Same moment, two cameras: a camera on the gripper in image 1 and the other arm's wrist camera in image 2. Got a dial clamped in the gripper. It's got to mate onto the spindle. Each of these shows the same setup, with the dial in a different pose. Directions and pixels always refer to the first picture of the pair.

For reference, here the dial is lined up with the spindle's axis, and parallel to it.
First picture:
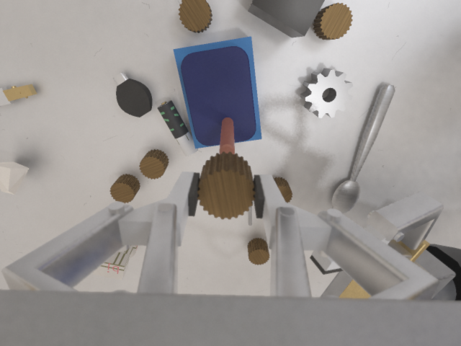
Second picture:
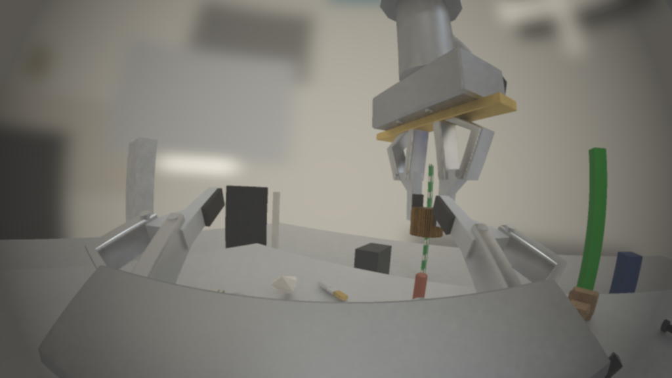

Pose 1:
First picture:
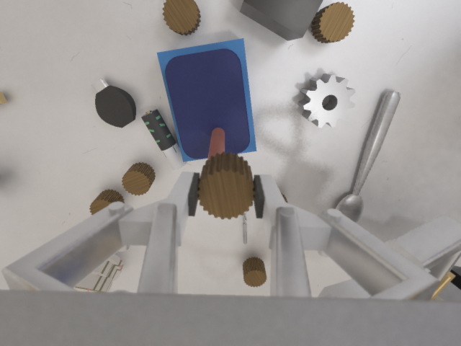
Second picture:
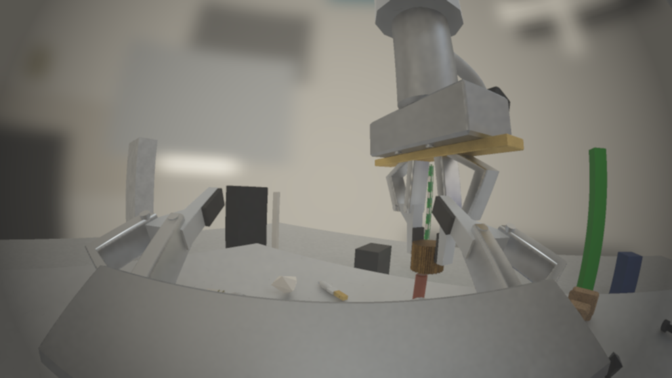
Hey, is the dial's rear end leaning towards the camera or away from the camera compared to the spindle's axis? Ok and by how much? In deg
away, 2°
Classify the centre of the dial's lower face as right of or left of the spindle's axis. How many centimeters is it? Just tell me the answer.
right, 0.5 cm
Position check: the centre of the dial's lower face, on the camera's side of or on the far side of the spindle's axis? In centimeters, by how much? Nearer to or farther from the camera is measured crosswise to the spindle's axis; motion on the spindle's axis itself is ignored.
far side, 0.1 cm
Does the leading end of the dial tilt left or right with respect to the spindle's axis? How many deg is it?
right, 1°
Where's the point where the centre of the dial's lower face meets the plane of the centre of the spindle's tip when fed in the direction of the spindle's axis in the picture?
(226,170)
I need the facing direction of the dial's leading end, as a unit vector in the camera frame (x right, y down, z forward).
[-0.01, -0.43, 0.90]

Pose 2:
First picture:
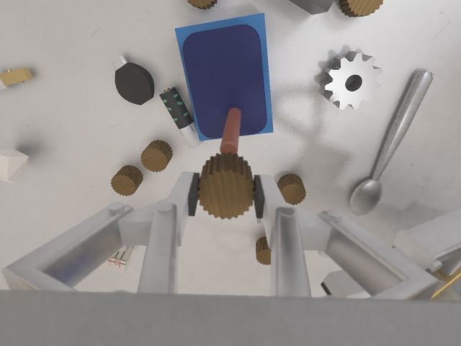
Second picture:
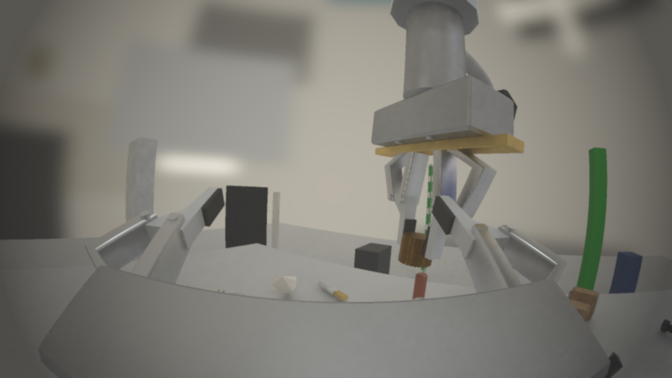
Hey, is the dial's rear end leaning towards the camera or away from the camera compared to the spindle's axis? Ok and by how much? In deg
towards, 4°
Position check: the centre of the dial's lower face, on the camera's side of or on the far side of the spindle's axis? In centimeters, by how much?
far side, 0.8 cm
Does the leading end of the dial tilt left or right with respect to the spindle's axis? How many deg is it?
left, 3°
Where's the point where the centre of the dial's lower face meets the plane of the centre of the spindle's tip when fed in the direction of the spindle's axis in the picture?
(228,165)
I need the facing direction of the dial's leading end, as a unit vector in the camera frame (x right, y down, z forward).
[-0.01, -0.43, 0.90]
